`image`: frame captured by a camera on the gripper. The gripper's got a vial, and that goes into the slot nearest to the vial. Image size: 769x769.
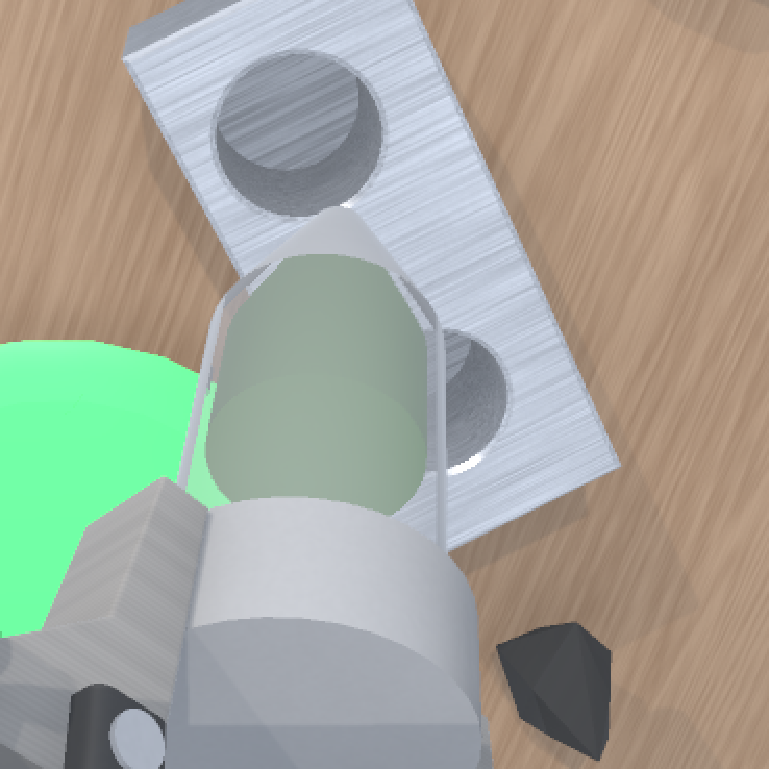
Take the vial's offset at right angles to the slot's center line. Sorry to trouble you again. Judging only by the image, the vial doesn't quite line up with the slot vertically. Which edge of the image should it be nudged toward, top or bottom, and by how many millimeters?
Bottom, 0.9 mm
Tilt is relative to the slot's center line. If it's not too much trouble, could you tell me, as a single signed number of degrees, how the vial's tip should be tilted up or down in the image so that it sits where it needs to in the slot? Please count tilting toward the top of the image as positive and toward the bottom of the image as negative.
-18°
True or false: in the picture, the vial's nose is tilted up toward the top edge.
True
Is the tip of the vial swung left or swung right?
It's swung right.
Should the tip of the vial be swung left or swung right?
It should be swung left.
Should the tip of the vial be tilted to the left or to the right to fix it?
The tip should be tilted to the left.
